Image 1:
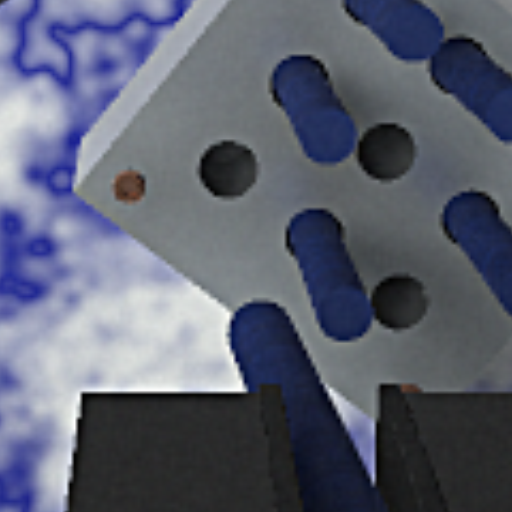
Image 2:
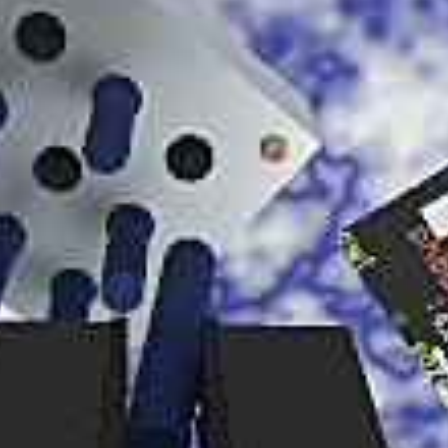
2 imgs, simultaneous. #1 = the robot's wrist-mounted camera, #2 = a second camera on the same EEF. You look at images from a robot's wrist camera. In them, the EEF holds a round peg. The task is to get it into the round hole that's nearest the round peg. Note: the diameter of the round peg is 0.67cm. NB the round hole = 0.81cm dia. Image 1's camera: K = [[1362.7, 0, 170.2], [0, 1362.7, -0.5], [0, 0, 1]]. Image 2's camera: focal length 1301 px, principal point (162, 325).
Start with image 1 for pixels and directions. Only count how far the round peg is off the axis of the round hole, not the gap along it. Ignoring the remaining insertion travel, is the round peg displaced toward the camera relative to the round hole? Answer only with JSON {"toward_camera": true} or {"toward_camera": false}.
{"toward_camera": false}

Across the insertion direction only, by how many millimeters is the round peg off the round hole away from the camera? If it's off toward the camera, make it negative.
+2.3 mm

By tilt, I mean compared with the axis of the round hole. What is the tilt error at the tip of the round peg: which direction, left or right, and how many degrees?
Left, 4°

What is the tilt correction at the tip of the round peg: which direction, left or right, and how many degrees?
Right, 4°

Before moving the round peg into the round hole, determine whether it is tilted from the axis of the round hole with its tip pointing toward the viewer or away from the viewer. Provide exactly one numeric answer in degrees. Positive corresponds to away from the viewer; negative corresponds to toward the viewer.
1

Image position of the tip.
(260, 332)

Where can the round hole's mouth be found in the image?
(228, 169)

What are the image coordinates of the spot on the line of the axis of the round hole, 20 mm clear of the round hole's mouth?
(239, 215)

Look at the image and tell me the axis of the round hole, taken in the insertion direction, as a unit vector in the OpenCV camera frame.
[-0.02, -0.16, 0.99]

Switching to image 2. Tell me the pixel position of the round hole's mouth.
(189, 158)

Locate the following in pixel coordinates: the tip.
(189, 261)

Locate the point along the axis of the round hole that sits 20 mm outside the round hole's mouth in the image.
(189, 199)

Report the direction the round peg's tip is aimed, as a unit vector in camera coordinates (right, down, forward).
[0.09, -0.45, 0.89]

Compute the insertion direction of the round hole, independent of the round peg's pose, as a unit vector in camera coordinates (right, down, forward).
[0.02, -0.42, 0.91]

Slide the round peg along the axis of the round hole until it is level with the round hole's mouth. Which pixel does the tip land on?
(190, 144)

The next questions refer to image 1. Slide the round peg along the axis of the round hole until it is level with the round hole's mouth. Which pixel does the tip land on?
(227, 186)

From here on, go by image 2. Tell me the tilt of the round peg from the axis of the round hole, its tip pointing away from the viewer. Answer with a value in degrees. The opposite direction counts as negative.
-2

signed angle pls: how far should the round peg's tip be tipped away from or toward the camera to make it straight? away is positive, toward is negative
+2°
